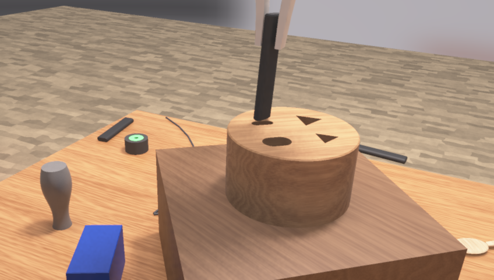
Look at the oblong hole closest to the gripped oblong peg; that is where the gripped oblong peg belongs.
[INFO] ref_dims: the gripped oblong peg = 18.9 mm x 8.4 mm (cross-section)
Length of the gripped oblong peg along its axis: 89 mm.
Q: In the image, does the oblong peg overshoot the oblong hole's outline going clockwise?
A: No.
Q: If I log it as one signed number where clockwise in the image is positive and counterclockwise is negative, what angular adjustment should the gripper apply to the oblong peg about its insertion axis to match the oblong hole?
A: 35°
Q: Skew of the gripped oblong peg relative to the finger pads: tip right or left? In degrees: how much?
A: 0°
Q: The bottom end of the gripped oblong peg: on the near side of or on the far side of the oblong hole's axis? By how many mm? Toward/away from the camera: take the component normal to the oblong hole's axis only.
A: Unclear from this view: probably between 0 mm and 10 mm to the far side. I'd look again from closer, or from another side.
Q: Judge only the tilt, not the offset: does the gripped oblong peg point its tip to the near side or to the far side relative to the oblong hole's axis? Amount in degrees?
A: Near side, 1°
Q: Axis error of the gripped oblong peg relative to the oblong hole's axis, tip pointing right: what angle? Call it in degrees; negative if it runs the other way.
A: -3
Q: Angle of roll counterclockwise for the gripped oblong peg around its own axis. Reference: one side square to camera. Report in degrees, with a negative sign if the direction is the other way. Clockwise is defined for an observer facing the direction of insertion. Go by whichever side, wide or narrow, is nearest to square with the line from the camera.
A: -35
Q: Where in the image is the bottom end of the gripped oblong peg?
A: [261, 118]
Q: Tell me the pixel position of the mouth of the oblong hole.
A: [262, 122]
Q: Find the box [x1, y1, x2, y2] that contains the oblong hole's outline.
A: [251, 120, 273, 125]
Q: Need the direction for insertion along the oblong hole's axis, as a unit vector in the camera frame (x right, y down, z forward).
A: [-0.05, 0.91, 0.41]
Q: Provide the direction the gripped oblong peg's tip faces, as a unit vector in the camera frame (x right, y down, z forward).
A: [-0.10, 0.91, 0.40]
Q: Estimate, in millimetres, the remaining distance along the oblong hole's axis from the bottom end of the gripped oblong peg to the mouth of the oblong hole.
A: 2 mm
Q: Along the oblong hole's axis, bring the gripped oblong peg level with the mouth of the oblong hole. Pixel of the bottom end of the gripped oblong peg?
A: [261, 121]
